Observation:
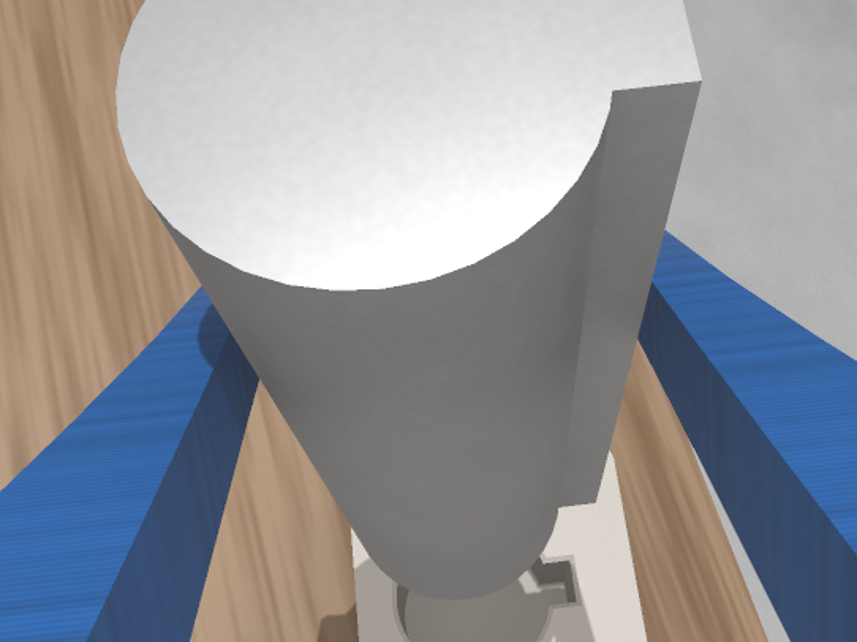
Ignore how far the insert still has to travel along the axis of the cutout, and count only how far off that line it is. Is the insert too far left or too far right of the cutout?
left
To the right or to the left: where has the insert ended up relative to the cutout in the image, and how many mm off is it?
To the left, 1.3 mm
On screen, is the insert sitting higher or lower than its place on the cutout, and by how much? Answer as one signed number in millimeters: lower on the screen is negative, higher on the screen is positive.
+2.2 mm
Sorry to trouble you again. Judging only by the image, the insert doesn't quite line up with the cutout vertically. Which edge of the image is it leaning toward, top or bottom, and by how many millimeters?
Top, 2.2 mm
